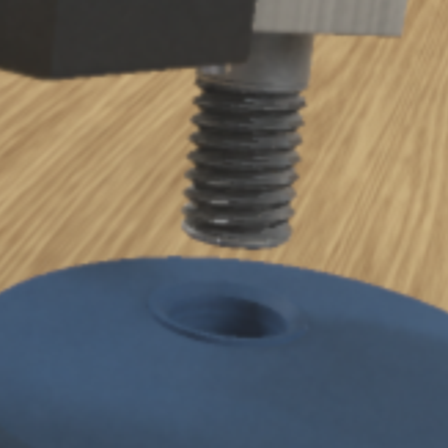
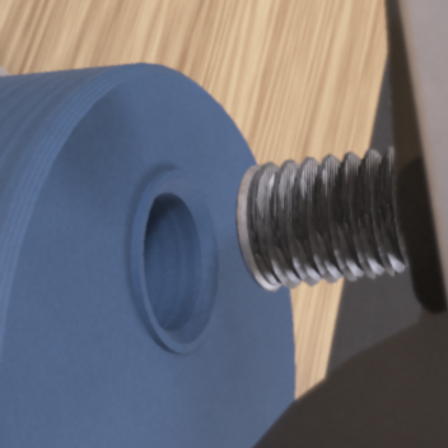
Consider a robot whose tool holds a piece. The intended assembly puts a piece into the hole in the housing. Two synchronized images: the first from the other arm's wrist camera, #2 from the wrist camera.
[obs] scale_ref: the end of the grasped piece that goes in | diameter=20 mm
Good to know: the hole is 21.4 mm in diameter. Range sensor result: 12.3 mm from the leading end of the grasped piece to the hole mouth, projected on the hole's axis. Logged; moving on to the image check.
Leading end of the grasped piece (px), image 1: (235, 233)
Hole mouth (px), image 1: (229, 307)
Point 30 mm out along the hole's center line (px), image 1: (251, 141)
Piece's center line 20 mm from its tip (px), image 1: (247, 121)
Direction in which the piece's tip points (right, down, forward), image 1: [-0.11, 0.97, 0.23]
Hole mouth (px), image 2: (184, 260)
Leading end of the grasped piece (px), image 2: (260, 227)
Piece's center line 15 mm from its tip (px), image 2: (355, 215)
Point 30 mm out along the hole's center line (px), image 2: (376, 243)
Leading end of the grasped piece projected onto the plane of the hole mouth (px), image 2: (182, 234)
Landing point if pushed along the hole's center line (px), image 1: (227, 299)
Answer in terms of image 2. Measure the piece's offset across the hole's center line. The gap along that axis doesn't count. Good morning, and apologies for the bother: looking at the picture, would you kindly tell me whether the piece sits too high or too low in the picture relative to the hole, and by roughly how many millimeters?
Too high, by 3.9 mm
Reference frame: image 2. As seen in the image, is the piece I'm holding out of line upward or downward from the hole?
upward
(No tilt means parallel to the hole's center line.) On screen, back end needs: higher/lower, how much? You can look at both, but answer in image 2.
Lower, 2°
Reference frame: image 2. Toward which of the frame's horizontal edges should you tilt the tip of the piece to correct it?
Toward the top edge
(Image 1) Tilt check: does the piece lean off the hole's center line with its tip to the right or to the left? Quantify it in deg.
1° right
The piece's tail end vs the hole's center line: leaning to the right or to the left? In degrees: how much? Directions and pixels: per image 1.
1° left
